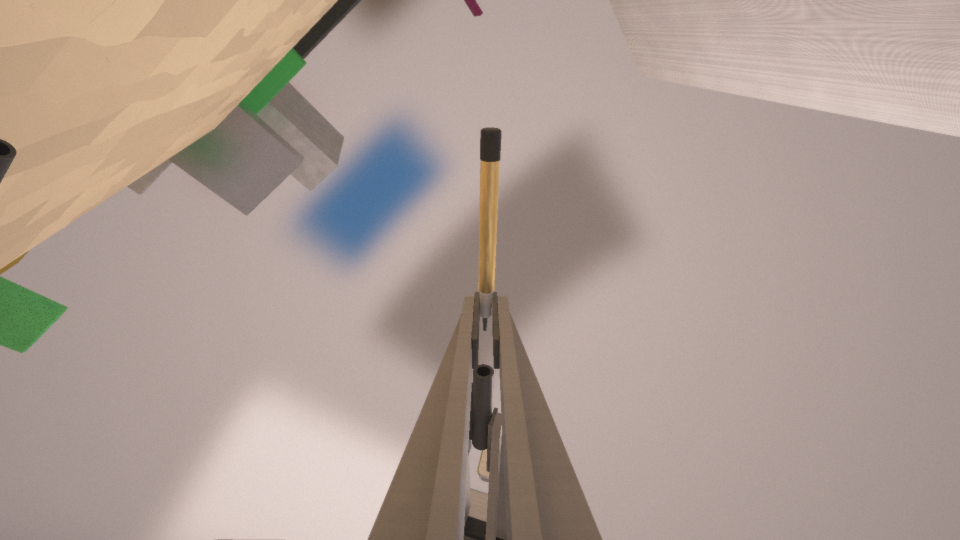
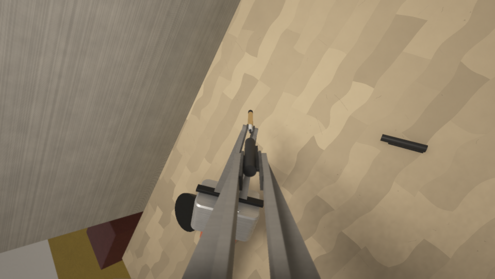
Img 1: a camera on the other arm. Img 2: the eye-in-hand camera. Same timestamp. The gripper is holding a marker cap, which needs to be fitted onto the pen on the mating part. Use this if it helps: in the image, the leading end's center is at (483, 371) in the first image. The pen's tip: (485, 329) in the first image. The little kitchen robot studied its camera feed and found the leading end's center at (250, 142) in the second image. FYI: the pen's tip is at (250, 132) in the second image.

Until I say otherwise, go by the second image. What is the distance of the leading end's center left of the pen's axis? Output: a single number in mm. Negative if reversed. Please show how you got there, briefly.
Leading end at (250, 142), pen at (250, 132)
Gap along the axis ≈ 26.8 mm
Pushed straight on, it lands at (250, 133)
Its miss has a component of 0.0 px right
Scale that way ≈ 0.84 px/mm
Offset = 0.0 / 0.84 = 0.0 mm
Answer: 0.0
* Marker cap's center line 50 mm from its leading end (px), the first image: (481, 434)
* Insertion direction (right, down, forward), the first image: [0.02, -0.87, -0.49]
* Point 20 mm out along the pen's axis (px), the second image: (250, 139)
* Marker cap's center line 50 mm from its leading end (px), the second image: (249, 166)
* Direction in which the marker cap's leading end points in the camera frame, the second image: [0.02, -0.39, 0.92]
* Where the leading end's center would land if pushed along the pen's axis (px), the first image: (484, 330)
